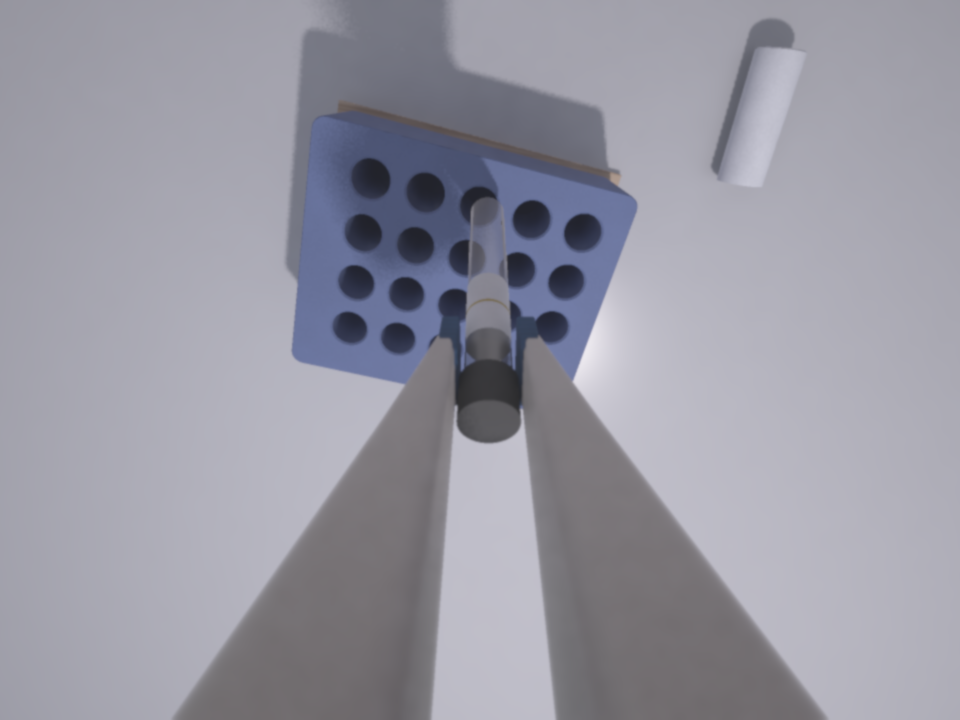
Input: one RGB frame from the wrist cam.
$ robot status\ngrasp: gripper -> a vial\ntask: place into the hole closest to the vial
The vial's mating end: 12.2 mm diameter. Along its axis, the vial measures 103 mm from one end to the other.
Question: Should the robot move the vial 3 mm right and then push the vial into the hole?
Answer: Not yet. That move goes the wrong way. Swing the vial's rear end 15° toward the top of the picture, pivoting on its tip. Shift the vial 3 mm left. Then slide it straight in.

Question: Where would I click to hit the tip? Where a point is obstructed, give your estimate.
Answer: (487, 211)

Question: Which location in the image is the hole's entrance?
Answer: (479, 206)

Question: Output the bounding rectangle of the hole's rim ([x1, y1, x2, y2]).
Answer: [460, 186, 498, 225]

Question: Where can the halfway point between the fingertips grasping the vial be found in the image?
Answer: (488, 343)

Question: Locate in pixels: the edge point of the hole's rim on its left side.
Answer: (460, 206)

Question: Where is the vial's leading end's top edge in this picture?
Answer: (487, 197)

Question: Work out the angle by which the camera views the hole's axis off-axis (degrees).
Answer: 11°

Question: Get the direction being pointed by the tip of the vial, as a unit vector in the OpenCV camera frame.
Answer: [0.00, -0.66, 0.75]

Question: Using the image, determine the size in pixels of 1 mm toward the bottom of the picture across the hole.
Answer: 2.6

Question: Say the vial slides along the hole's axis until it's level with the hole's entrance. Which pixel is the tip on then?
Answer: (487, 206)

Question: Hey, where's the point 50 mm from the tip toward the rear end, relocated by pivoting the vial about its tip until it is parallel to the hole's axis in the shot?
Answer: (488, 248)
